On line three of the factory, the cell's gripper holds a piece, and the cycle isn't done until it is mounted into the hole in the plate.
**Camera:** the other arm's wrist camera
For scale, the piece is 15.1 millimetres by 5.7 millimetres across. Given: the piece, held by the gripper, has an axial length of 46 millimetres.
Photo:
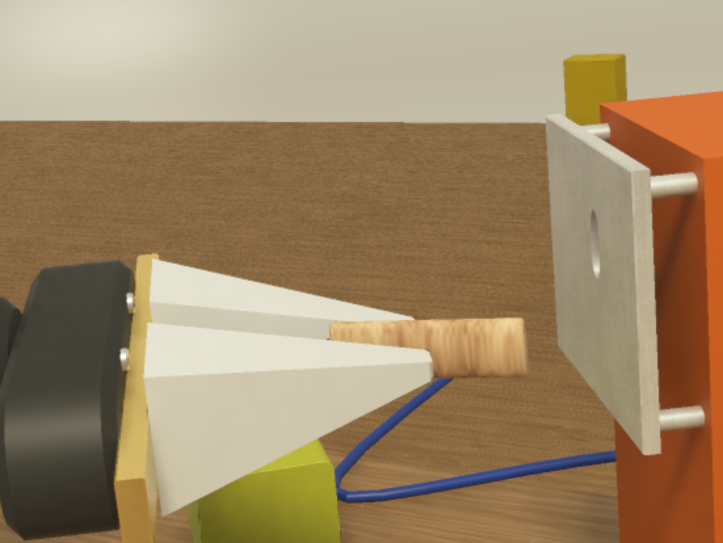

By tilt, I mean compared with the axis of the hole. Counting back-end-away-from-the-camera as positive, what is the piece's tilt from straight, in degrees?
17 degrees
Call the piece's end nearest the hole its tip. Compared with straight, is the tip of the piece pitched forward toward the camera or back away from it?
The tip is pitched forward toward the camera.
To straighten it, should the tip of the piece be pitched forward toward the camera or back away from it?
The tip should be pitched back away from the camera.
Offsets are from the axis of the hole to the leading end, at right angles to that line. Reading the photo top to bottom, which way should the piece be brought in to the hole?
Toward the top
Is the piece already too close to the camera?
Yes
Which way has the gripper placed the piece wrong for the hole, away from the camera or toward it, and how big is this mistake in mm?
Toward the camera, 10.2 mm.
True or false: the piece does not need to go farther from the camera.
False
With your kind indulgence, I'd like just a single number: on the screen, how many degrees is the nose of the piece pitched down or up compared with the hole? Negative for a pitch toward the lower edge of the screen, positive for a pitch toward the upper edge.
-5°
